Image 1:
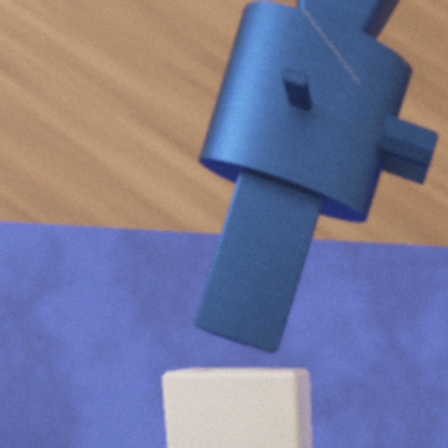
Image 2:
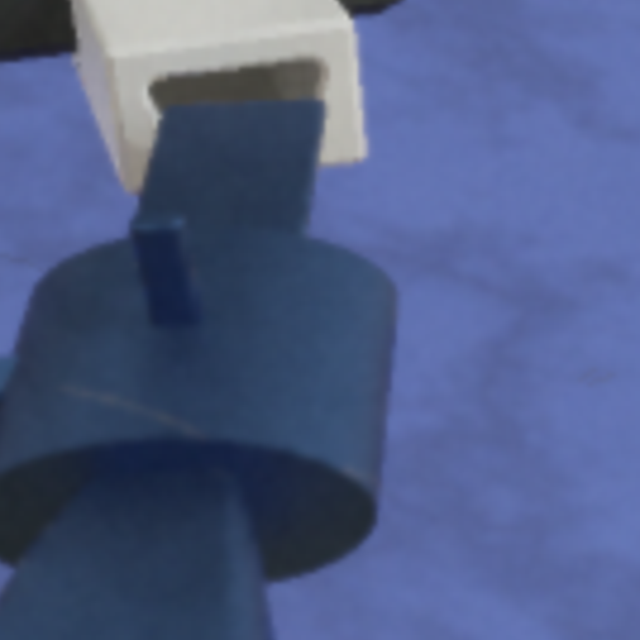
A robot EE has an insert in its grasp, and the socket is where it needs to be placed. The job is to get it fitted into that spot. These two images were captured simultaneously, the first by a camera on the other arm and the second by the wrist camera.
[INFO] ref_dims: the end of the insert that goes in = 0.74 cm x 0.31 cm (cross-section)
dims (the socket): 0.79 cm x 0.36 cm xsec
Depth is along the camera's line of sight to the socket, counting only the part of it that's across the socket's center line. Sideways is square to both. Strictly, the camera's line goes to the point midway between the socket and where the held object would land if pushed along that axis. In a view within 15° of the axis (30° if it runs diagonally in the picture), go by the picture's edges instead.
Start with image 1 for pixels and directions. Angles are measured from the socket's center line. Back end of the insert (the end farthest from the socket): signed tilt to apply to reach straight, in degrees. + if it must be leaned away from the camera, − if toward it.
-6°

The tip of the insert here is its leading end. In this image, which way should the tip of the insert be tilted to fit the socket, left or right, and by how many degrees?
Right, 20 degrees

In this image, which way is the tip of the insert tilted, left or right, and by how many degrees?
Left, 20 degrees

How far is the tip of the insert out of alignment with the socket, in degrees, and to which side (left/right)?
20 degrees, left
